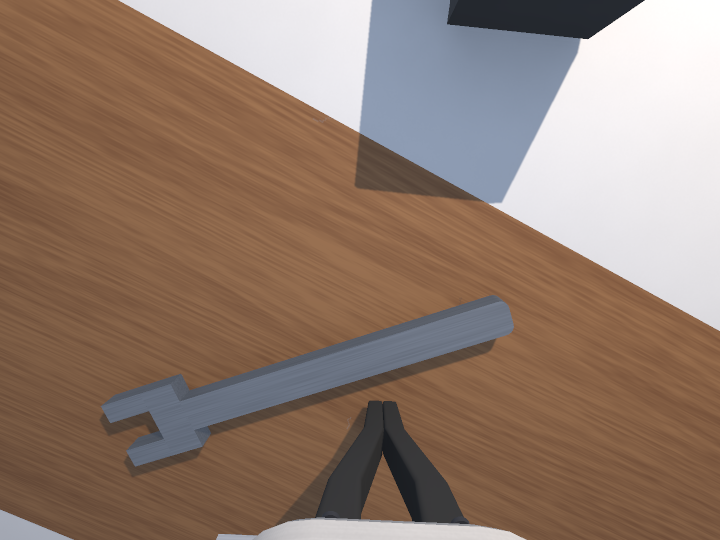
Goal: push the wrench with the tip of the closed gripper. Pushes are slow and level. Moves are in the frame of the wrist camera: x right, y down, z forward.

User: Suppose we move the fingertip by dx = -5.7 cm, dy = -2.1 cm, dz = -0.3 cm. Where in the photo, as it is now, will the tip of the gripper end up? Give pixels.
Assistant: [260, 373]

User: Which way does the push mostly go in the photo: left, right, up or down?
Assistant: left

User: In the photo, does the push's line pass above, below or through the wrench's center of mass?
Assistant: Through it

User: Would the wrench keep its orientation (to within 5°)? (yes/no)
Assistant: yes
